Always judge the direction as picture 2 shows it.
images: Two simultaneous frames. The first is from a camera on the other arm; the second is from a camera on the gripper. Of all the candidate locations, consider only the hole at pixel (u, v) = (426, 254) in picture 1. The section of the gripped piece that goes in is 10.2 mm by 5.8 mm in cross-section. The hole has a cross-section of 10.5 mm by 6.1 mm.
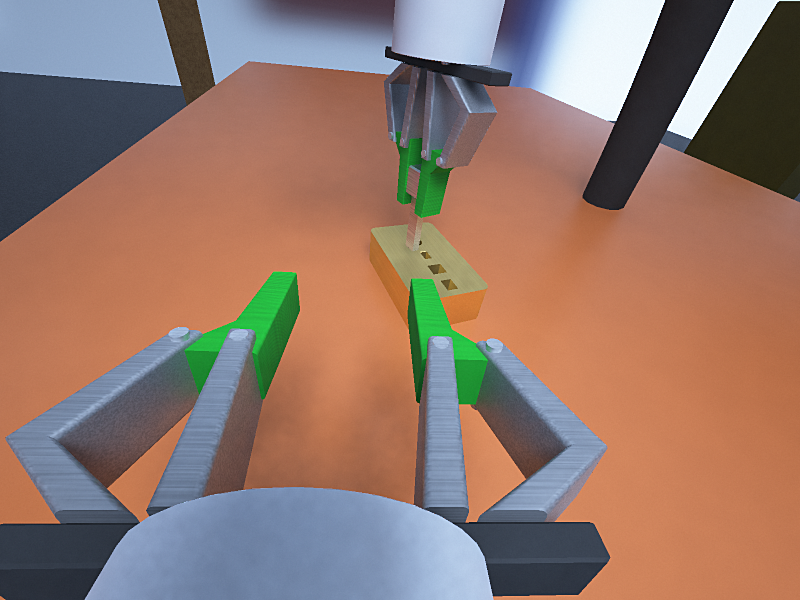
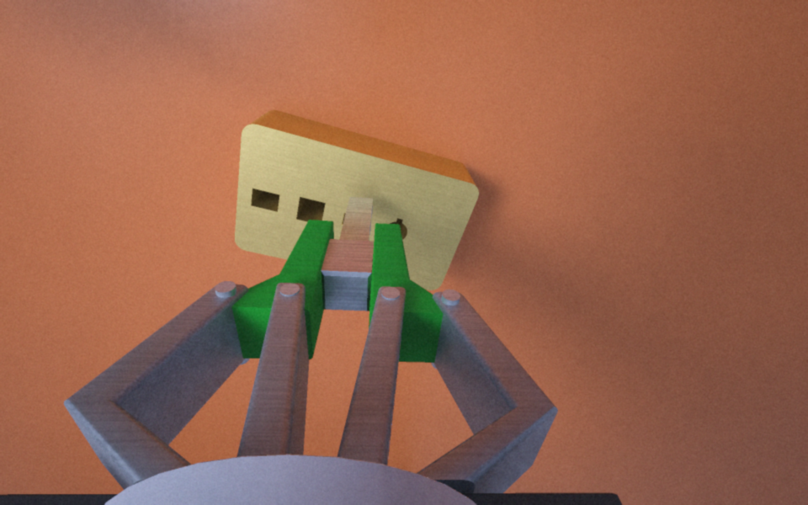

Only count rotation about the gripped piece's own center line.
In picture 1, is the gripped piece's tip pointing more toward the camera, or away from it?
away
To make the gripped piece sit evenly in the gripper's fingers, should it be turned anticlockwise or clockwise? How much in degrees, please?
0°
